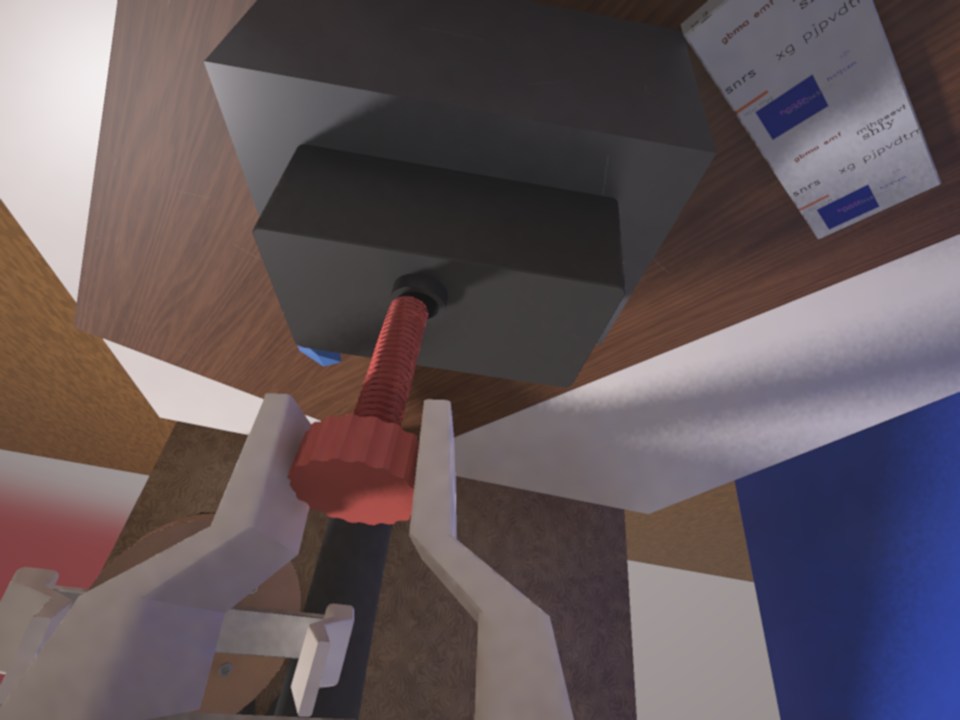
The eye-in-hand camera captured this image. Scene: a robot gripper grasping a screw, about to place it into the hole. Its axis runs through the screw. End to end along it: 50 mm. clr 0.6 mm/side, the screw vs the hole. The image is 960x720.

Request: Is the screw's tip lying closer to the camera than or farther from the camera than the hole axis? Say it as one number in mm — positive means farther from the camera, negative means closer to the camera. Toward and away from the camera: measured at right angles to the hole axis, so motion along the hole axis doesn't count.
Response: 0
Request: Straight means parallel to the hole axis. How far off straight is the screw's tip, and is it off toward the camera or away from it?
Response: 10.7°, away from the camera
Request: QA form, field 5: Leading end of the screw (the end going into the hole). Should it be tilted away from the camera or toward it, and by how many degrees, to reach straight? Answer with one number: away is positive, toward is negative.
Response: -10.7°
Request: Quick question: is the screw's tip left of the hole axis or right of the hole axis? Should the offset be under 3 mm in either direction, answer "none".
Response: none
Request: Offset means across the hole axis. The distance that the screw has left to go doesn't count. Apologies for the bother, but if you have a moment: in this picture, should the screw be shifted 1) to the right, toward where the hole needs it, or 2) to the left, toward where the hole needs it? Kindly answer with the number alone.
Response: 1
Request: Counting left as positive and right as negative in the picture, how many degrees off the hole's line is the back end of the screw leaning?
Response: 1.6°
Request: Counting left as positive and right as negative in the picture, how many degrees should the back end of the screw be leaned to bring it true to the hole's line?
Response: -1.6°
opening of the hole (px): (417, 305)
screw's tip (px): (409, 310)
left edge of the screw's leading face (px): (390, 305)
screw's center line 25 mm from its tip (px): (387, 386)
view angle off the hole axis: 52.4°
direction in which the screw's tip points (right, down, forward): [0.08, -0.72, 0.69]
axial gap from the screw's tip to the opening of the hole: 2 mm
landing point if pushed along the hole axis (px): (410, 303)
